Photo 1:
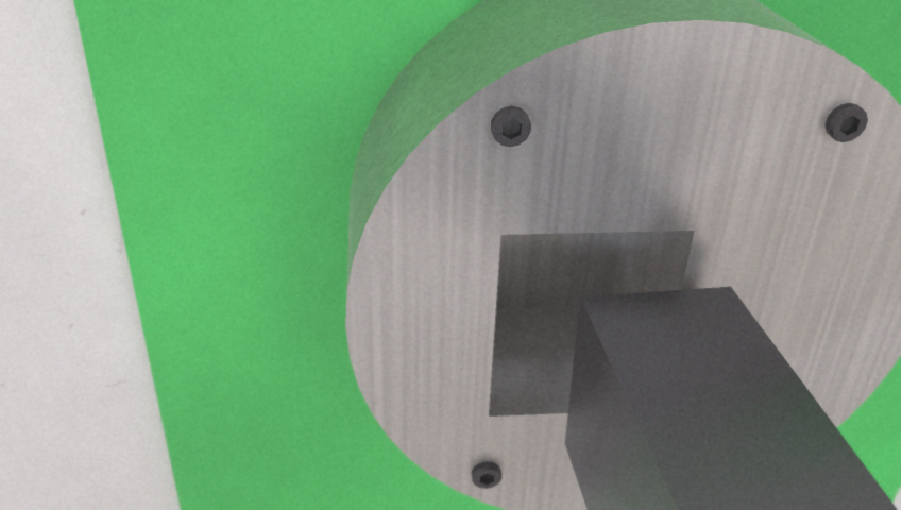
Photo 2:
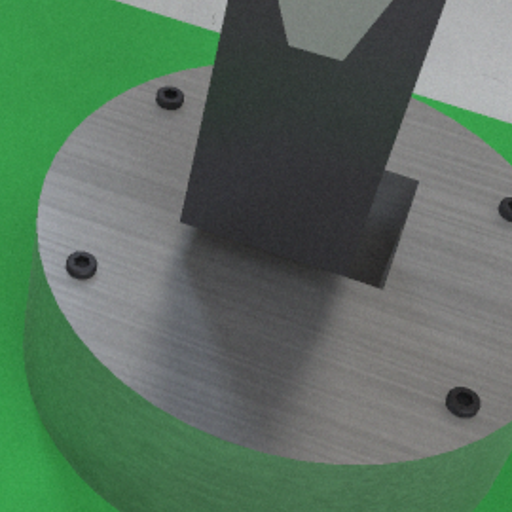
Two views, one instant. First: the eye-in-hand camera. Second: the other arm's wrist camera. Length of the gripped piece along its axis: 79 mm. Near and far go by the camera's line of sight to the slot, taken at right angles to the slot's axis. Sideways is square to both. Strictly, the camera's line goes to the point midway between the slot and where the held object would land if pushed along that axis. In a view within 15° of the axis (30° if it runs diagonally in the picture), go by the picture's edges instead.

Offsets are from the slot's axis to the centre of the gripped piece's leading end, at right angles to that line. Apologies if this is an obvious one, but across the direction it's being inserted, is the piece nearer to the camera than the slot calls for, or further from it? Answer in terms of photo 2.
nearer

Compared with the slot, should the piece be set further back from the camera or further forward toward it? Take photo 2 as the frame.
Further back

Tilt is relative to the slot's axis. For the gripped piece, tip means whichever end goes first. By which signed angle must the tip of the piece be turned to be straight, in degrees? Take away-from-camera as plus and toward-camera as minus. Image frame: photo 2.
-2°

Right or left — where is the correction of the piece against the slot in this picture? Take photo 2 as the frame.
Right

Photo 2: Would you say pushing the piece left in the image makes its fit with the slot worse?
Yes

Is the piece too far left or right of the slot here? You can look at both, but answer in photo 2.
left
